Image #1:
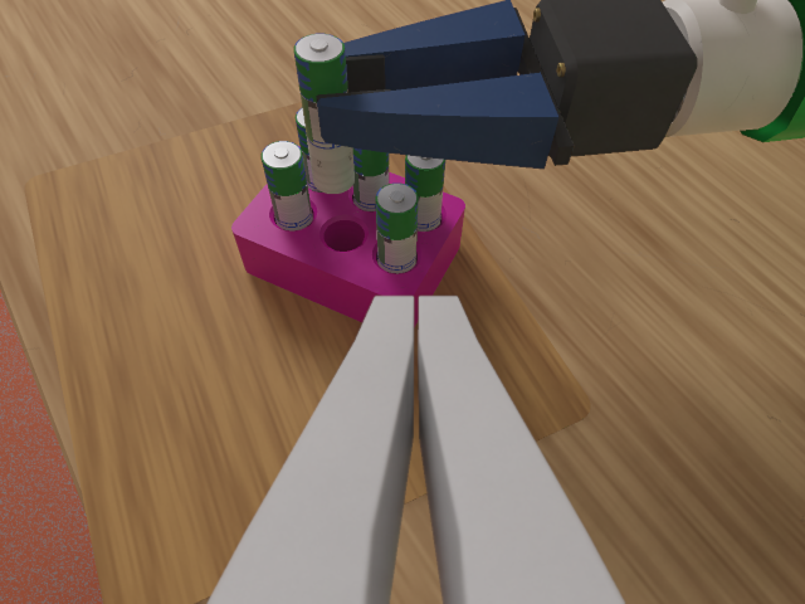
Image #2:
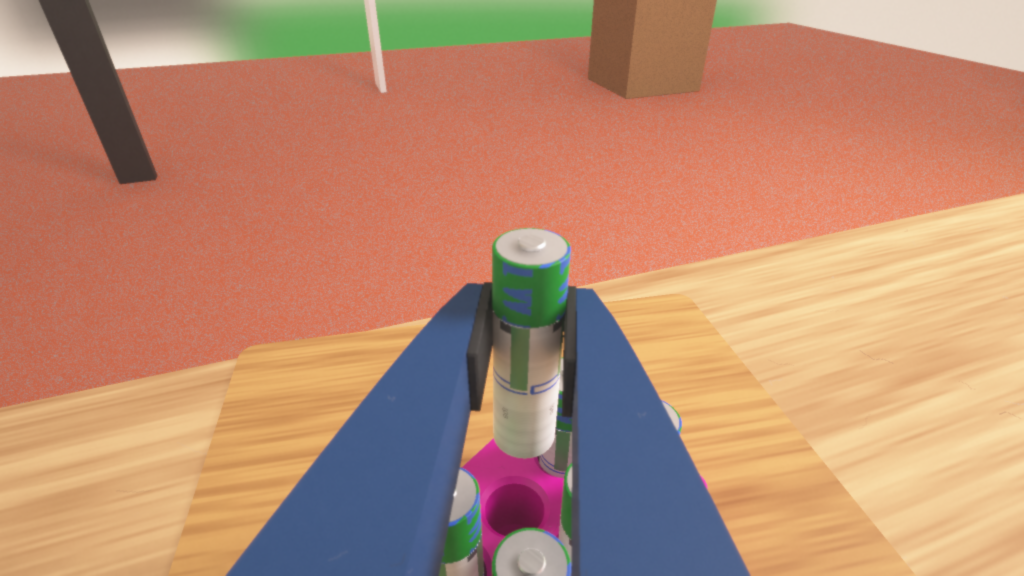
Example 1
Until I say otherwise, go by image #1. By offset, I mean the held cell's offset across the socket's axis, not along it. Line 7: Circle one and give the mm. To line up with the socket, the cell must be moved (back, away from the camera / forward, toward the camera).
Forward, toward the camera, 2.5 mm

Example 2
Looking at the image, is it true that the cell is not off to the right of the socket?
Yes

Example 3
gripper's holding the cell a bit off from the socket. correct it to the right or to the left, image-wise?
to the right
